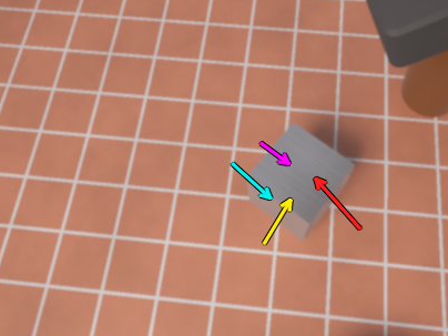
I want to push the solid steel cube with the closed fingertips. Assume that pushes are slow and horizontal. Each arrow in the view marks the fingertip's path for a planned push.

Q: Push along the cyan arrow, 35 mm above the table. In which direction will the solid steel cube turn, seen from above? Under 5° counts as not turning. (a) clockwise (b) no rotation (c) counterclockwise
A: c
